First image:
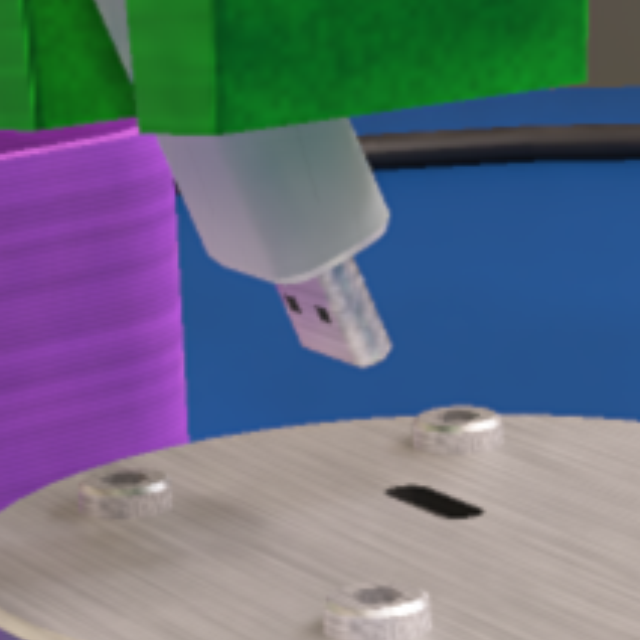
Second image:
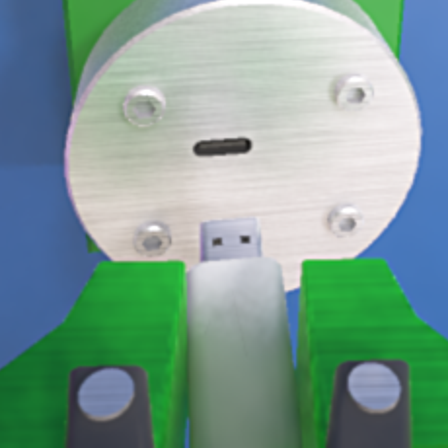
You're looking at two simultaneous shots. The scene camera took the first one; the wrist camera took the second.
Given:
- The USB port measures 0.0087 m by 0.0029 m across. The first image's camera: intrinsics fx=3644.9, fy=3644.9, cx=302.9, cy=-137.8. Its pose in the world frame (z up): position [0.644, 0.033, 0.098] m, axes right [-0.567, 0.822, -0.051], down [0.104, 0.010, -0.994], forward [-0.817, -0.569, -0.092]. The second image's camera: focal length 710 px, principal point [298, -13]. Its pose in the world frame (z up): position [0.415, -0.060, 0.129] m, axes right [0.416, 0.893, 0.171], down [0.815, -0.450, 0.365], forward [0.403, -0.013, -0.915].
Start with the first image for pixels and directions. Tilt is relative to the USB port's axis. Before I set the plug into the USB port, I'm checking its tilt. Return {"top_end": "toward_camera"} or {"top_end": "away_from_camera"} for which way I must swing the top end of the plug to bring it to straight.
{"top_end": "away_from_camera"}
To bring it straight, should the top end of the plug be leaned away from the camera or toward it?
Lean it 11 degrees away from the camera.
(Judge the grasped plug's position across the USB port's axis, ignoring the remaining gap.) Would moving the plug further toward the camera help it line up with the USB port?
No
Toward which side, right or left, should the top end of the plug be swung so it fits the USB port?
right
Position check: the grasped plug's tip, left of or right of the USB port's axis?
Left
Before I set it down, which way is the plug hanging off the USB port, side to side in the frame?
Left
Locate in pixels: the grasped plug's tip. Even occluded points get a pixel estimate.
[347, 348]
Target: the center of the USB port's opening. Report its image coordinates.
[433, 501]
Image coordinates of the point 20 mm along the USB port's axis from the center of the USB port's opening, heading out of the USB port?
[417, 161]
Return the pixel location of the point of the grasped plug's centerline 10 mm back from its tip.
[281, 196]
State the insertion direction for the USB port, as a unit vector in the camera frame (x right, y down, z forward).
[0.05, 0.99, 0.09]
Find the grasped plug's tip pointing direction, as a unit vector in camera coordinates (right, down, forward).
[0.38, 0.89, 0.26]
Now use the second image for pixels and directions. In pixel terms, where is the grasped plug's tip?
[229, 222]
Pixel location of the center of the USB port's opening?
[222, 147]
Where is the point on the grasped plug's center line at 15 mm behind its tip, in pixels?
[238, 337]
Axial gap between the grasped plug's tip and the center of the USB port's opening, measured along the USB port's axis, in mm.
10 mm
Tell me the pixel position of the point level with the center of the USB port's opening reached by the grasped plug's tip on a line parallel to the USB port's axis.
[223, 177]
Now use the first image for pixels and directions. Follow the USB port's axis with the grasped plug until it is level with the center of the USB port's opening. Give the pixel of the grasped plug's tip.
[356, 517]
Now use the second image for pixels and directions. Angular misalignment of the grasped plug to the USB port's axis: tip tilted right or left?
Right
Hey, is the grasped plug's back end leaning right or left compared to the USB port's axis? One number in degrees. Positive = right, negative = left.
-2
